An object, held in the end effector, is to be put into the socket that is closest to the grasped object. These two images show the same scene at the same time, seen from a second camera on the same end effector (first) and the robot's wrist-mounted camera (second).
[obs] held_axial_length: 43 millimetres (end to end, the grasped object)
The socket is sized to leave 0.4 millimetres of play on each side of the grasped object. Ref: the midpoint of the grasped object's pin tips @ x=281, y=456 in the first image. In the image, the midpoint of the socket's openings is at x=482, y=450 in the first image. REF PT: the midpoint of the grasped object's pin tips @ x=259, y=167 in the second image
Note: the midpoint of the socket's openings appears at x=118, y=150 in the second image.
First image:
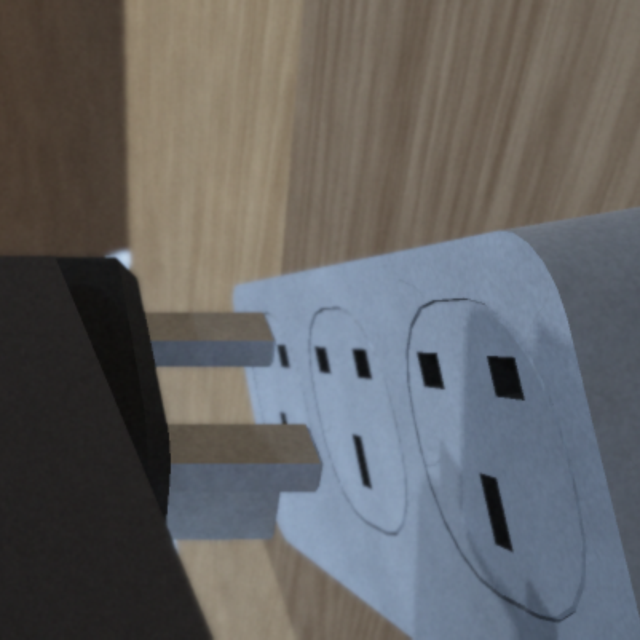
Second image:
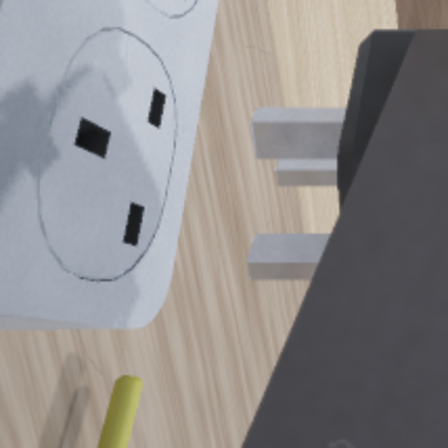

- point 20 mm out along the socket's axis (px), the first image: x=324, y=477
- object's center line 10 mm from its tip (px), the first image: x=199, y=456
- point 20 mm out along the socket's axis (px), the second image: x=223, y=144
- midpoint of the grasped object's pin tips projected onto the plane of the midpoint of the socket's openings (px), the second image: x=126, y=174
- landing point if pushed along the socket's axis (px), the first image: x=486, y=421

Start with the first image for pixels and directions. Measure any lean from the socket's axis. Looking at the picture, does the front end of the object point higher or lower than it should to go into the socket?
lower

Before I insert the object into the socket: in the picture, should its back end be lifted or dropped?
Dropped

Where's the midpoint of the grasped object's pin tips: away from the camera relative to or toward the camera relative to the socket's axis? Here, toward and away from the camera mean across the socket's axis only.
toward

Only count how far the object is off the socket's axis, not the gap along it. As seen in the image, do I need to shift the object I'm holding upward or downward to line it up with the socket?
downward

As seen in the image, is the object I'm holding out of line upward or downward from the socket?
upward

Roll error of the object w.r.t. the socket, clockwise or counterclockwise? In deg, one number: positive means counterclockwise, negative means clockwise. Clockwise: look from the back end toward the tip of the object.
-35

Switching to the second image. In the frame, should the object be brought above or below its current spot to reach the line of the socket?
Above

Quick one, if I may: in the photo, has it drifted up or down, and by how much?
Down, 4.2 mm
